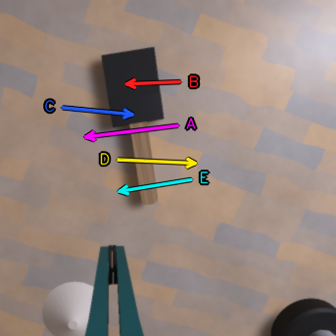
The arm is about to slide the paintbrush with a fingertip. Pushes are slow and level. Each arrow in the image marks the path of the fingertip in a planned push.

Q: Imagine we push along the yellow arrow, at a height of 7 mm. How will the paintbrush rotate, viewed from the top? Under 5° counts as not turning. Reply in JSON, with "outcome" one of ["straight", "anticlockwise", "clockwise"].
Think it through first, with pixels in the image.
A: The push goes from (118, 159) to (195, 163).
In the image, it goes mostly right.
The center of mass is at (136, 115).
The push's line passes below the center of mass.
Pushing right, below the center of mass, turns it counterclockwise.
Answer: {"outcome": "anticlockwise"}
